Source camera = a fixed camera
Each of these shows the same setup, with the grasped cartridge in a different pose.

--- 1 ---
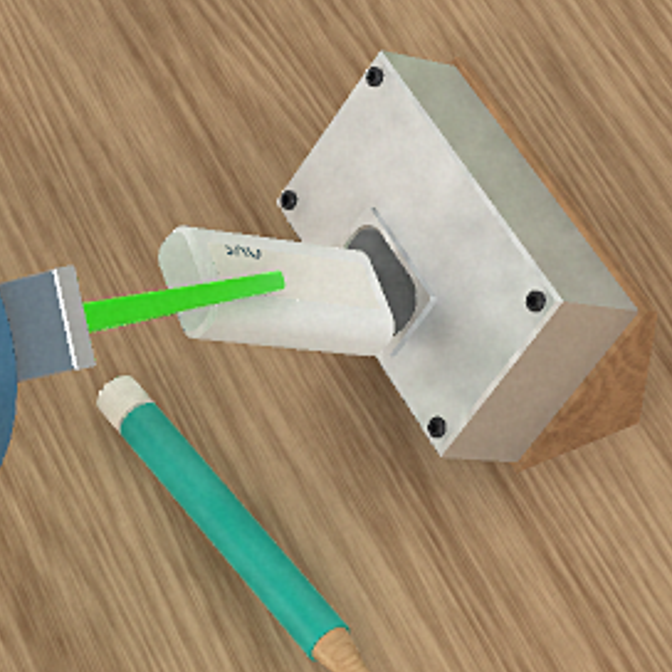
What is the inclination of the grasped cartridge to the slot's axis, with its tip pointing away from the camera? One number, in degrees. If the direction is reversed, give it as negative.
0

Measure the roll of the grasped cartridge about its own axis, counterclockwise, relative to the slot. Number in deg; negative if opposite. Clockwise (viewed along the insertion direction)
-12

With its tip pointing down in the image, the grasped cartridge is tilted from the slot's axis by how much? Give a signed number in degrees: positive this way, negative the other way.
0

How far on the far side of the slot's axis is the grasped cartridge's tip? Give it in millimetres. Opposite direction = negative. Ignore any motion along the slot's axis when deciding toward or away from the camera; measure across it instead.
-8

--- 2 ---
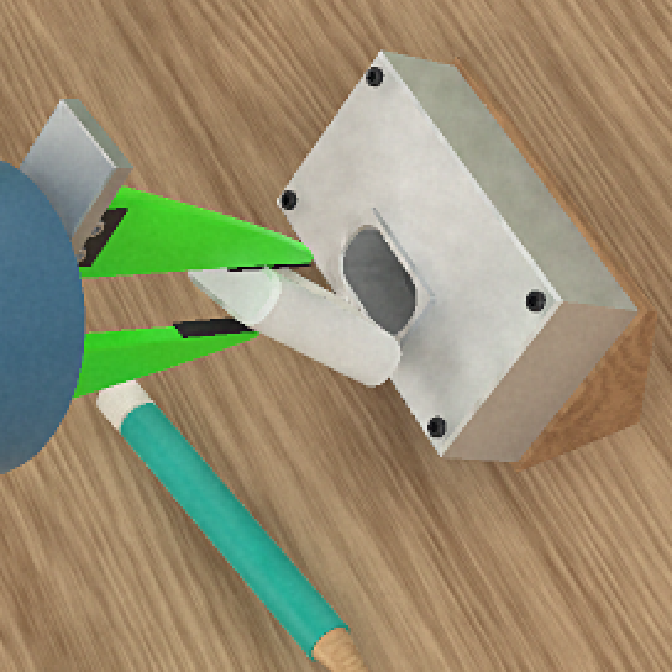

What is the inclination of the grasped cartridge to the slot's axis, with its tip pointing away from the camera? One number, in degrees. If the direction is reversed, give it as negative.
14

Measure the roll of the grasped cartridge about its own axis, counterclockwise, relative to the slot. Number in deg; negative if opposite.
15

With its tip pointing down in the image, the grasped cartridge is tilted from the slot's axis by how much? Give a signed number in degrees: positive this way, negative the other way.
12

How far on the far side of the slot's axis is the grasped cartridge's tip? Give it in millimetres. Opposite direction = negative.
-8

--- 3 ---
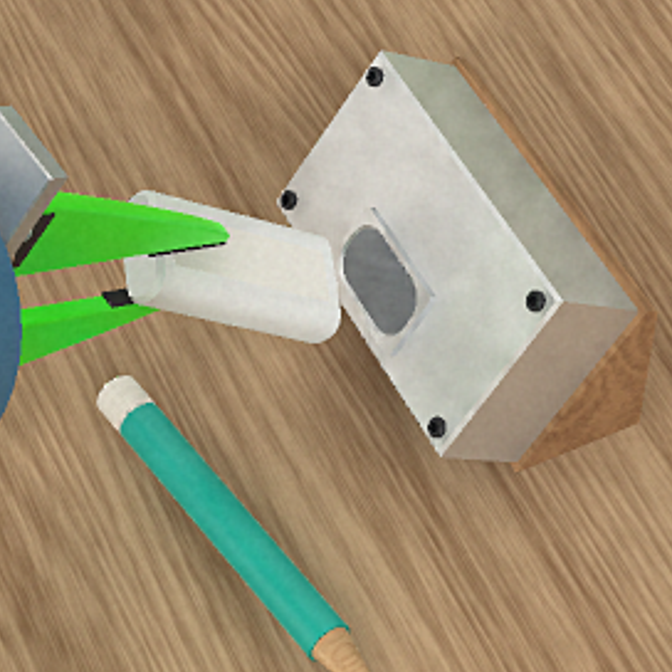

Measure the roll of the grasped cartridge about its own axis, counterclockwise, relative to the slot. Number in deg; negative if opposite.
-24

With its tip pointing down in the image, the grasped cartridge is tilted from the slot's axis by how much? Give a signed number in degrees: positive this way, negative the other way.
5

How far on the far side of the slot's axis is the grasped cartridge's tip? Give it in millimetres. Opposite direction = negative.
4
